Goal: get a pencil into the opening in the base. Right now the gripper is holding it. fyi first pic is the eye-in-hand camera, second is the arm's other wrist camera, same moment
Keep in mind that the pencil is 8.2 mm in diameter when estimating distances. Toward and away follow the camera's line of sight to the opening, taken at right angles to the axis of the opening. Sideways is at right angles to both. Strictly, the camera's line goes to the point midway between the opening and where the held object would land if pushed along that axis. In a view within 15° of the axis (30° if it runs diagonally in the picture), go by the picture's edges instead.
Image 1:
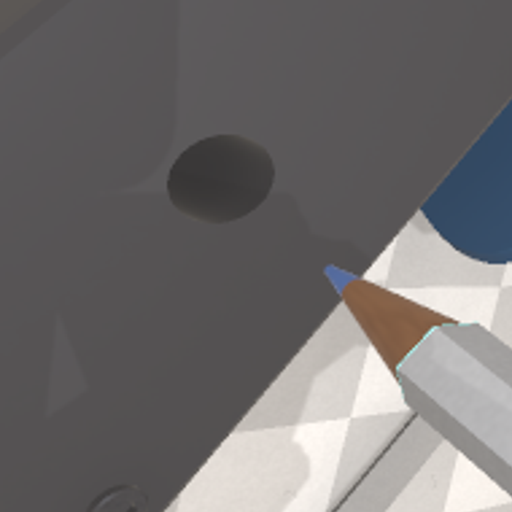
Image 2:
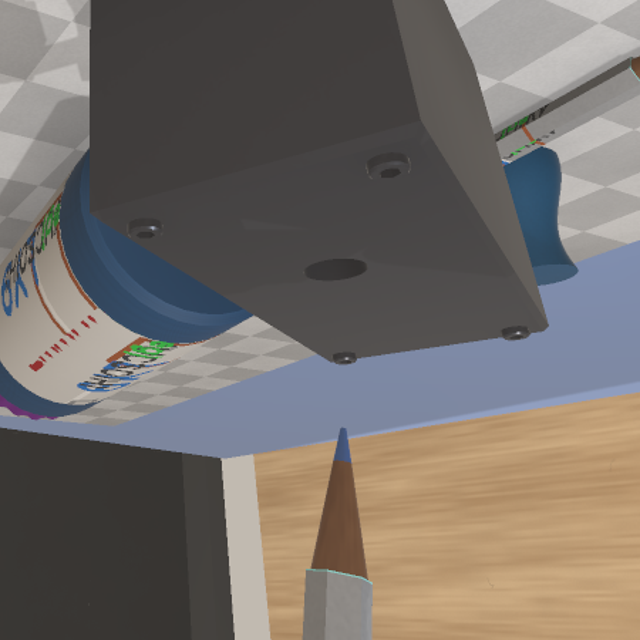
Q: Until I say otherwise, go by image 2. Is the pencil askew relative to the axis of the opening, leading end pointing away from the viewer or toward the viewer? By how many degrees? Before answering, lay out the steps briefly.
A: If it were straight, the pencil would be seen about 80° from end-on
It's seen about 75° from end-on
Its back end leans 80 - 75 = 5° toward the viewer, so its leading end points away from the viewer
Answer: away, 5°

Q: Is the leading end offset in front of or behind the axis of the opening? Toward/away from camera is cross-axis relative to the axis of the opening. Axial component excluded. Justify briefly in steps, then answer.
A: Image 2: leading end at (343, 428), opening at (335, 270)
Image 1: leading end at (329, 269), opening at (223, 178)
Let g be the gap along the axis, d the offset away from image 2's camera, and s the offset to the right in image 2
s ≈ -2.3 mm
In image 2 it looks 21.6 mm out along the axis: 0.94 g + 0.33 d = 21.6
In image 1 it looks 3.5 mm across the axis (down is positive): -0.9 d - 0.43 s = 3.5
Solving: g = 24.0 mm, d = -2.8 mm
Answer: in front

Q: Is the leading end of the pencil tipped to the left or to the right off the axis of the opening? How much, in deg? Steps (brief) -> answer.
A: Leading end at (343, 428)
20 mm back along its center line: (338, 590)
If it were straight, that would be at (368, 594)
The difference has a component of 28.6 px to the left
At about 8.22 px/mm, that's 28.6 / 8.22 = 3.5 mm
Its back end leans asin(3.5 / 20) = 10° that way, so its leading end points to the right
Answer: right, 10°

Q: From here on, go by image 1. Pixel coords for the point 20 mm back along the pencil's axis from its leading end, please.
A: (453, 371)

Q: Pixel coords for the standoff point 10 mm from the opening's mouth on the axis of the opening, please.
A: (270, 199)

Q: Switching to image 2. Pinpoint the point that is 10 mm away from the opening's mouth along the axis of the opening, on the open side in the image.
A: (345, 333)

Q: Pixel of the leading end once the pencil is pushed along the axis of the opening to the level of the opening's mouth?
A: (319, 265)

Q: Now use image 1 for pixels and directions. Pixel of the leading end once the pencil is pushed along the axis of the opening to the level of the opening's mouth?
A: (209, 211)
